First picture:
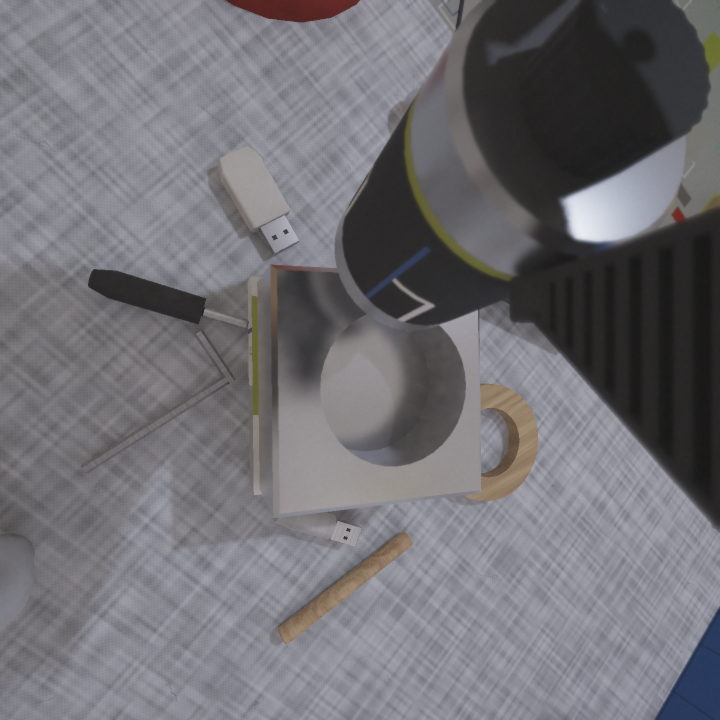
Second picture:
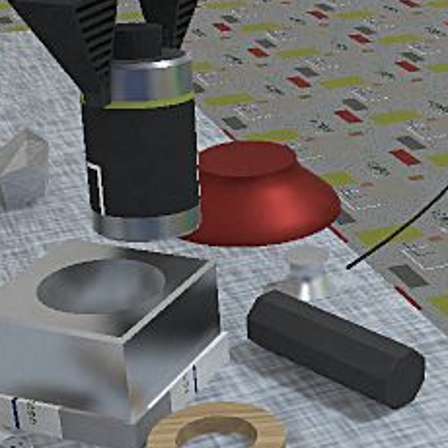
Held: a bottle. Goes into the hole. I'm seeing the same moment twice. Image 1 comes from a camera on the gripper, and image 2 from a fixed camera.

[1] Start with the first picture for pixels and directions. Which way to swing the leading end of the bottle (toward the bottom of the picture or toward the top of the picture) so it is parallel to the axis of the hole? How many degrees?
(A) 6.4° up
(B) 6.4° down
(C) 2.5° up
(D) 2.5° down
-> A
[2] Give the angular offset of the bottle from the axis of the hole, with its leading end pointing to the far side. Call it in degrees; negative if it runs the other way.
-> +1.2
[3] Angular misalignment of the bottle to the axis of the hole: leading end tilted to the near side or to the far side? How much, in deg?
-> far side, 1.2°
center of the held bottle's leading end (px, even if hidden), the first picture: (406, 257)
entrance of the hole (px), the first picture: (397, 387)
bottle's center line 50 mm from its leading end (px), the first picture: (492, 185)
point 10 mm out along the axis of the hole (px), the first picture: (409, 389)
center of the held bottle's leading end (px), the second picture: (147, 227)
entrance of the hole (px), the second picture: (101, 285)
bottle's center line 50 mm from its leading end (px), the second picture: (138, 117)
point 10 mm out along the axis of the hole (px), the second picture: (98, 264)
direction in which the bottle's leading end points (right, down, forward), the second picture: [0.01, 0.93, 0.37]
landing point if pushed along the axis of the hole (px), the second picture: (149, 246)
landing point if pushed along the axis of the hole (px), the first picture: (394, 263)
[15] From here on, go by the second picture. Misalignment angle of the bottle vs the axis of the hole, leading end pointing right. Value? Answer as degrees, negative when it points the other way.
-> -1.4
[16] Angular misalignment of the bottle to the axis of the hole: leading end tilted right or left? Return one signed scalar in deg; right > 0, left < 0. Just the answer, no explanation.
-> -1.4
